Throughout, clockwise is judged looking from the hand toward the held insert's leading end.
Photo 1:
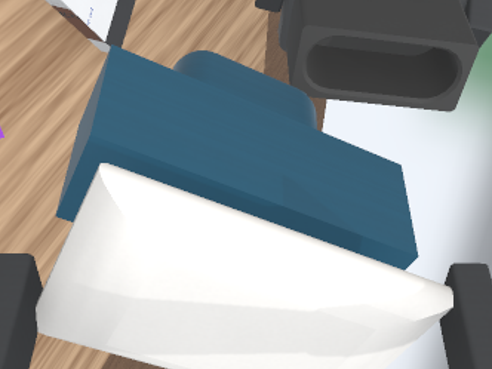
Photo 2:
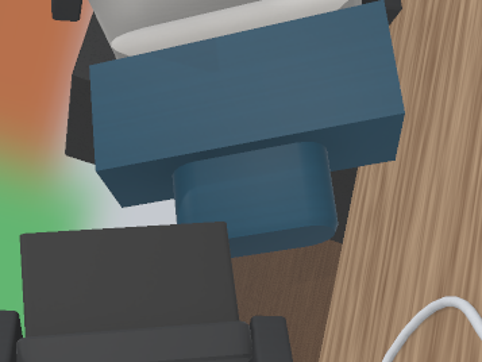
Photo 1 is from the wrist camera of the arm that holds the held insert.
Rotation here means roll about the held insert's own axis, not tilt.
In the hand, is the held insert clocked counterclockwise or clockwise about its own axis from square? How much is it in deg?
clockwise, 25.1°
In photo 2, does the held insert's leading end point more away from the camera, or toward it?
toward
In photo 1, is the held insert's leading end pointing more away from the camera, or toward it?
away
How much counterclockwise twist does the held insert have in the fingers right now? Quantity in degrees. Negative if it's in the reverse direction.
-25.1
